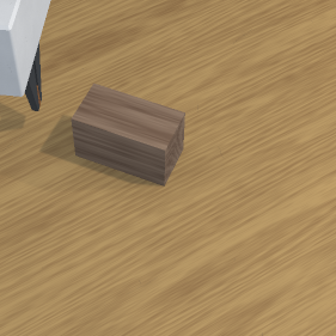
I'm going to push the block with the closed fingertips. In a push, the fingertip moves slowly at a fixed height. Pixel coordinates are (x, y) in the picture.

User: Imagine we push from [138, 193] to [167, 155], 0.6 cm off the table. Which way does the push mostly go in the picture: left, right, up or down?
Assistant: up

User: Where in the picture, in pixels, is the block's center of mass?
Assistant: [129, 134]

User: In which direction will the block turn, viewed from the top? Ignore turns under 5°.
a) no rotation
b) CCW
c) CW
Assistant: b
